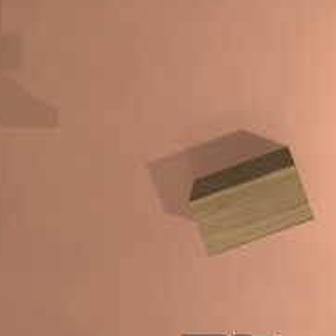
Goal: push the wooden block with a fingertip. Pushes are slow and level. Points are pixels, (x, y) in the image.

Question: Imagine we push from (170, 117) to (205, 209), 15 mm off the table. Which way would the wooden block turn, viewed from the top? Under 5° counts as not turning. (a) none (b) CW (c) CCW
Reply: c

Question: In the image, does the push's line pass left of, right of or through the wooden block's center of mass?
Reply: Left of it

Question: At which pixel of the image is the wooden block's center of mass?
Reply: (250, 198)
